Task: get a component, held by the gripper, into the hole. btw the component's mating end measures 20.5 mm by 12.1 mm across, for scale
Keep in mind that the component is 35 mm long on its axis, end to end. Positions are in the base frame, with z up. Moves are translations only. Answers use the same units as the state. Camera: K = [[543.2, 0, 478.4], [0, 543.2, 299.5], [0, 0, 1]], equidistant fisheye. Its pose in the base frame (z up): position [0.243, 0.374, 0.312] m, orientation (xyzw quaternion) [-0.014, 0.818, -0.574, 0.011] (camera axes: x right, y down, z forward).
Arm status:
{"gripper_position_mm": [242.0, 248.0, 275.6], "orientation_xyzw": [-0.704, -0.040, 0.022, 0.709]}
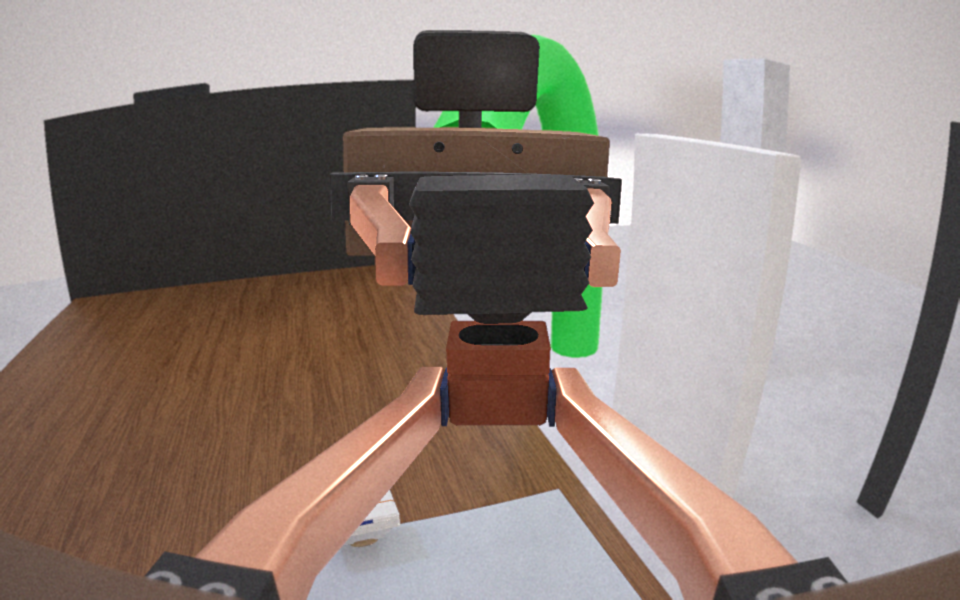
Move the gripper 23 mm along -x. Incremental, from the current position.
[-23.0, 0.0, 0.0]
